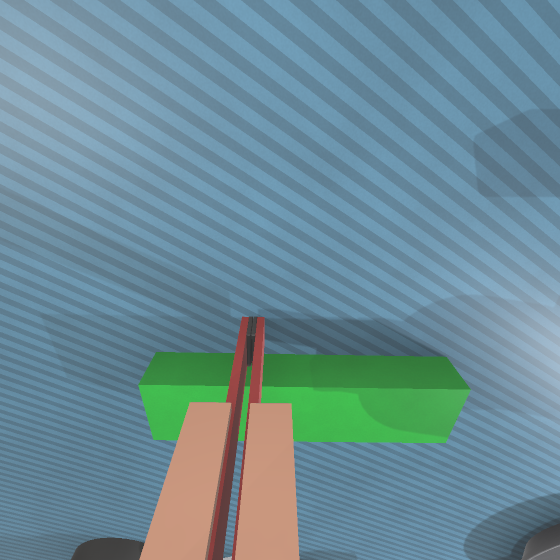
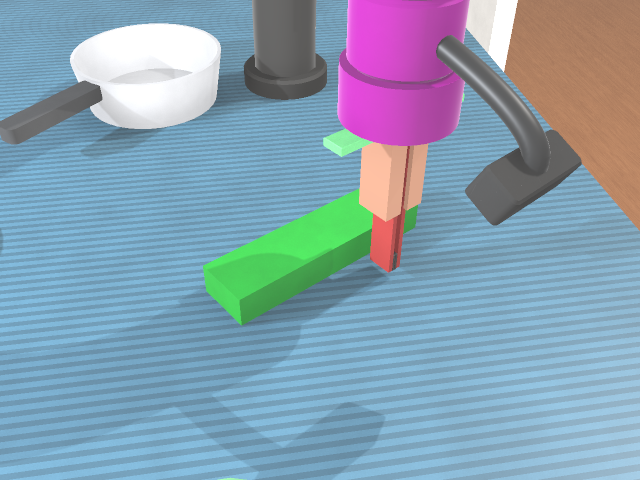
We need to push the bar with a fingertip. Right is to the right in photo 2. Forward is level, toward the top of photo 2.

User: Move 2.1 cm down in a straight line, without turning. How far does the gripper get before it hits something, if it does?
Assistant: About 0.9 cm
